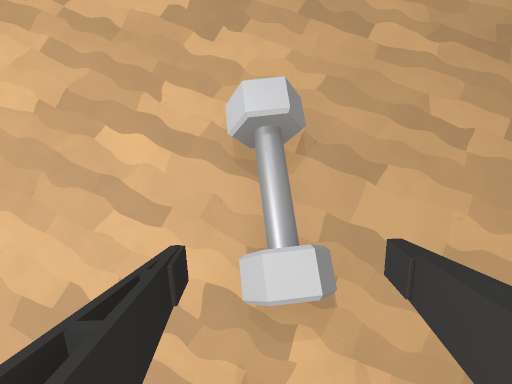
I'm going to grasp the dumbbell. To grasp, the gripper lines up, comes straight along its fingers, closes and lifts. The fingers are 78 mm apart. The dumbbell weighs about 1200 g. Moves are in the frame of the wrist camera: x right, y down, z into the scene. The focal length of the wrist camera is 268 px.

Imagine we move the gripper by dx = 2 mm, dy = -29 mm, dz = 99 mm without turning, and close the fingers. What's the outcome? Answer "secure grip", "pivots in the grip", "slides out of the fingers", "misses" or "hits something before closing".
slides out of the fingers

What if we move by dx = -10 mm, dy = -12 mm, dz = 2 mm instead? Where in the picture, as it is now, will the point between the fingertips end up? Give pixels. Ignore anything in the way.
(261, 229)
